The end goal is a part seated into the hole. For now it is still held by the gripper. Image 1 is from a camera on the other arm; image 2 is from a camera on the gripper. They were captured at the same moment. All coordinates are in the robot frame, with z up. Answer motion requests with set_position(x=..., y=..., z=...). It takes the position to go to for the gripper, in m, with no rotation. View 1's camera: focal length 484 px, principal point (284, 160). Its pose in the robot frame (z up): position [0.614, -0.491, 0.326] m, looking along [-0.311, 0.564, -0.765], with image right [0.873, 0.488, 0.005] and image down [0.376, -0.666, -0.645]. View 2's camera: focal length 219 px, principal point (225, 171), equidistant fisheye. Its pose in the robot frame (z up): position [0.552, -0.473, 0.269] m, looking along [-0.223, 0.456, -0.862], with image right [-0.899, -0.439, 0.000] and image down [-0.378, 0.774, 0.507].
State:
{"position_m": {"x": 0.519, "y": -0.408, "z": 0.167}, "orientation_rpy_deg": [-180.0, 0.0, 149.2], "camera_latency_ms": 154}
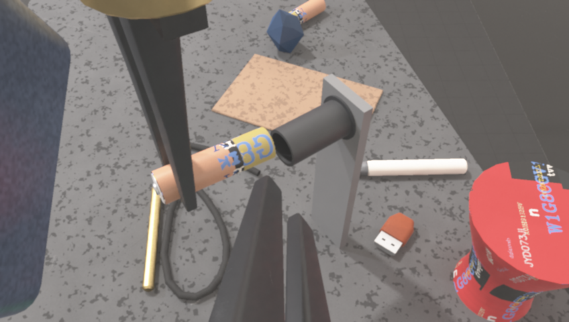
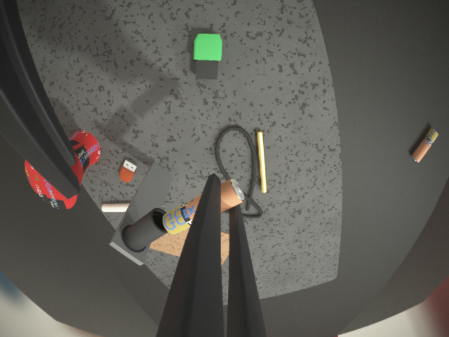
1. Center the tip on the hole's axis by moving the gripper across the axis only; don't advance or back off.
set_position(x=0.523, y=-0.410, z=0.165)
